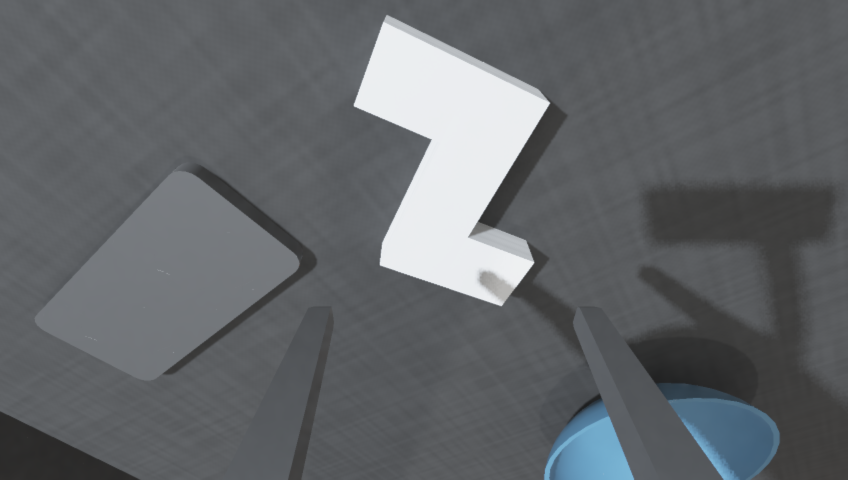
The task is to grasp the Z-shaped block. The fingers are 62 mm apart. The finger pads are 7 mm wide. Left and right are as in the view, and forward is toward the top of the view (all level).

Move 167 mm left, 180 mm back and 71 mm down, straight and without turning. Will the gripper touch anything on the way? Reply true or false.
false

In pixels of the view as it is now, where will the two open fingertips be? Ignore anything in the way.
(119, 443) and (218, 442)

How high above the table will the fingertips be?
14 mm
